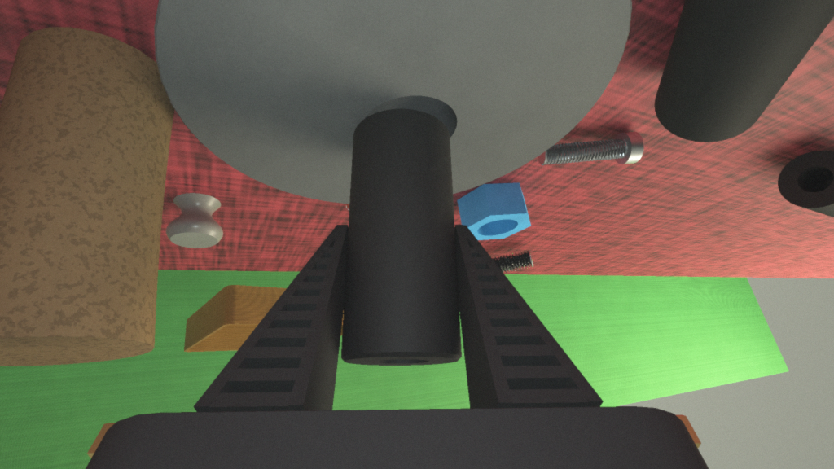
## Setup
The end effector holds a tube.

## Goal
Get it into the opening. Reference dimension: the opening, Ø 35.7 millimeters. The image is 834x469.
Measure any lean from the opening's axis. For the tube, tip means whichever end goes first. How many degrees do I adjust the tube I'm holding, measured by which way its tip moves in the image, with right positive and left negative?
-7°
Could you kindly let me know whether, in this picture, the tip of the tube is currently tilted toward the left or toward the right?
The tip is tilted toward the right.
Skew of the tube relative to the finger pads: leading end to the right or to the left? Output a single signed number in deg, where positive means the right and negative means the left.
0
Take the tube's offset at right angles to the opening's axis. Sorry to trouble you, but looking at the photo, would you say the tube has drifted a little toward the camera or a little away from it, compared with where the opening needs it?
away
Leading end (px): (401, 140)
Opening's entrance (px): (409, 129)
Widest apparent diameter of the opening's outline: 97 px
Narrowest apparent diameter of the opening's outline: 60 px
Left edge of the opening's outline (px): (361, 136)
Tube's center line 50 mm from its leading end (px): (401, 271)
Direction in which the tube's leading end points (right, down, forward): [-0.01, -0.93, 0.38]
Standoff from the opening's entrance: 3.6 mm
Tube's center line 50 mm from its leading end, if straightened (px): (419, 270)
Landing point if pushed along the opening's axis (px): (400, 132)
